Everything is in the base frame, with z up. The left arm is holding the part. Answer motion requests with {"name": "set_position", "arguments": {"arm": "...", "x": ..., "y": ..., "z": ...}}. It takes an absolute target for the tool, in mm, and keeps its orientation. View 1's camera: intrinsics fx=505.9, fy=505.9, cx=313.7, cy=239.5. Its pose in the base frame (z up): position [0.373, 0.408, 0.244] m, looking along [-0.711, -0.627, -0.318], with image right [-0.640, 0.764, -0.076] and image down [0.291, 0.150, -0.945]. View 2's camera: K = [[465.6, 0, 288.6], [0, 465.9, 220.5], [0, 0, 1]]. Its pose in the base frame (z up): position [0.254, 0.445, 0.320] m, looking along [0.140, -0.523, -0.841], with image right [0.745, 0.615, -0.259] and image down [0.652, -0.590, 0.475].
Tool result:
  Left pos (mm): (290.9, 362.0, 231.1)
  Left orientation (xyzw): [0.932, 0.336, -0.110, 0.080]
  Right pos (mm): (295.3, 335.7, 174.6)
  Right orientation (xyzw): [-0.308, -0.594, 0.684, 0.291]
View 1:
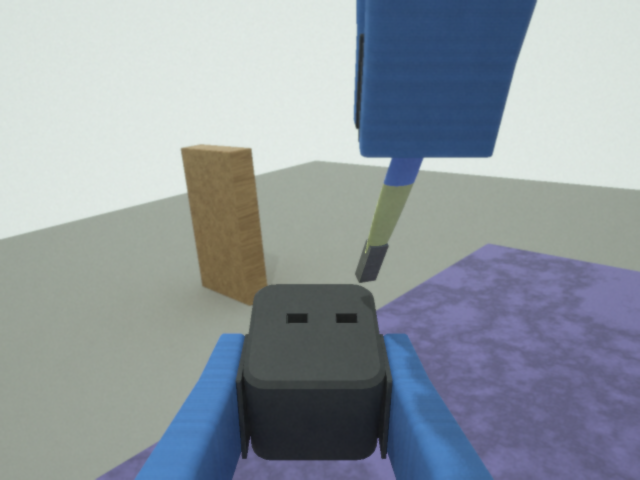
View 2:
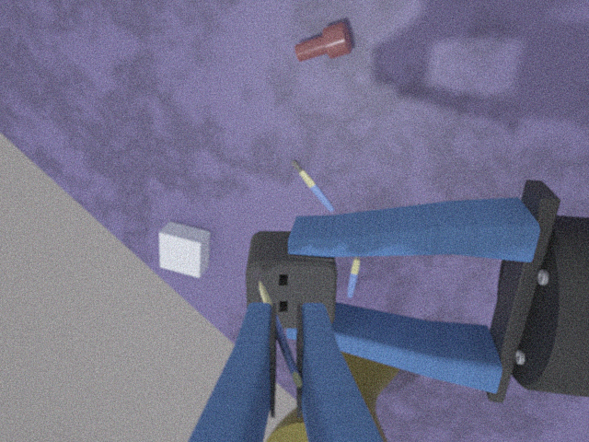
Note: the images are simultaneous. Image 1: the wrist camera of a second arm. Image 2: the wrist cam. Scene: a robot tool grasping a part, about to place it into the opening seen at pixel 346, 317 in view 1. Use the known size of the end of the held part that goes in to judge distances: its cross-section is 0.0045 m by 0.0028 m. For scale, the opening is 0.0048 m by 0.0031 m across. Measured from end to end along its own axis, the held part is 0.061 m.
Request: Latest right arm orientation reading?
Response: [-0.308, -0.594, 0.684, 0.291]
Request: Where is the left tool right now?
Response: (290.9, 362.0, 231.1)
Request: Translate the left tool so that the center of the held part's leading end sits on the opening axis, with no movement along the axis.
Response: {"name": "set_position", "arguments": {"arm": "left", "x": 300.6, "y": 363.8, "z": 229.2}}
